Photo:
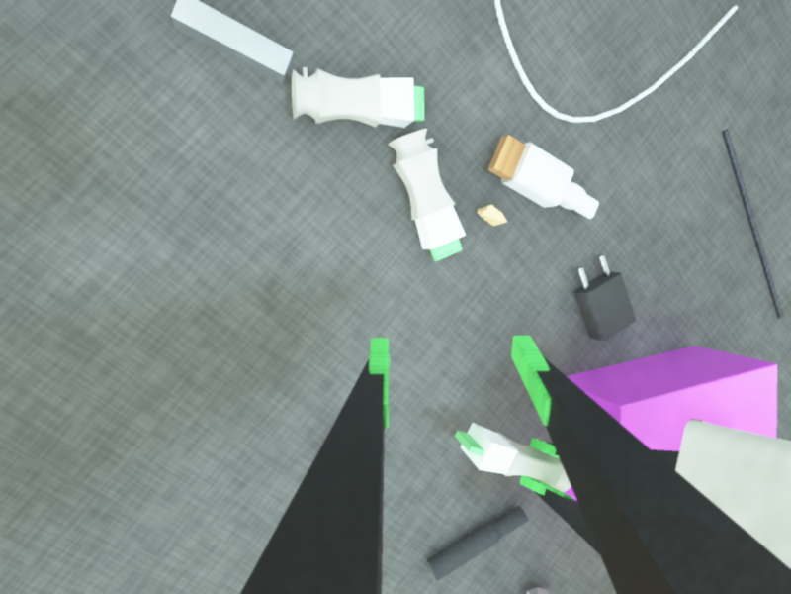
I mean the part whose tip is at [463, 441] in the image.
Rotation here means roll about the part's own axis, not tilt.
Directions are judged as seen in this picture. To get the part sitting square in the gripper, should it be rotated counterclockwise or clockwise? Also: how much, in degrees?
Counterclockwise, 15.0°

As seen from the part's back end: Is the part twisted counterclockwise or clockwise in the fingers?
Counterclockwise

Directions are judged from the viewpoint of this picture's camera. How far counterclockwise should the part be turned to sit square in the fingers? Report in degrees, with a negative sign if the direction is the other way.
15.0

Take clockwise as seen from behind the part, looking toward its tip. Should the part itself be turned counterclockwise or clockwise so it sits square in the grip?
Clockwise
